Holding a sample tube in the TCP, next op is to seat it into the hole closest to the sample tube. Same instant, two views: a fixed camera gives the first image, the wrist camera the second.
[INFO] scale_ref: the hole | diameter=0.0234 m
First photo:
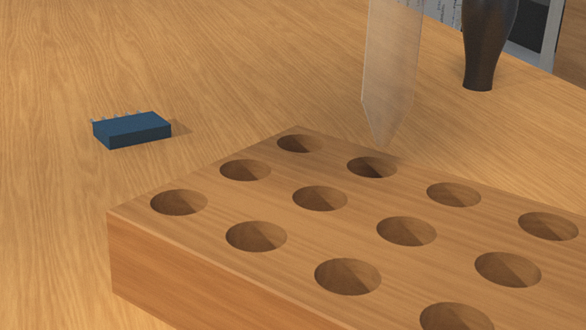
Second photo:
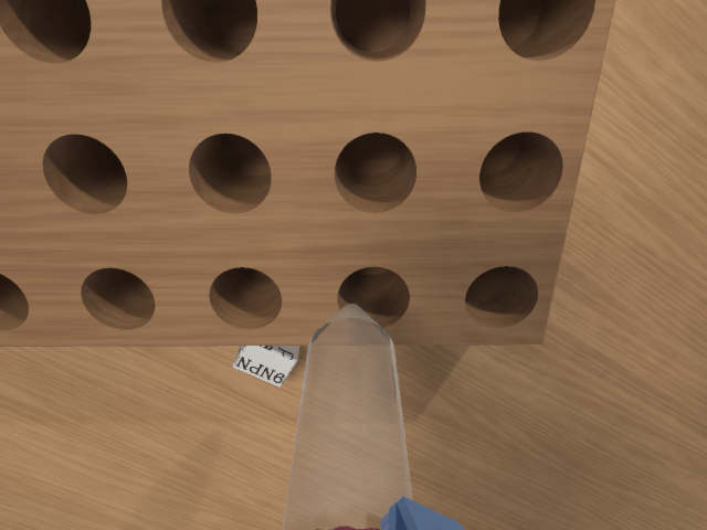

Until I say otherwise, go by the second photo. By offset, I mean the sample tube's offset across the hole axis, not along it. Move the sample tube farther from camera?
Yes
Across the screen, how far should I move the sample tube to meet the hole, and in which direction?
7 mm to the right
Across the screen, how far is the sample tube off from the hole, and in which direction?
7 mm to the left
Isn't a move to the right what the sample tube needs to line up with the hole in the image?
Yes
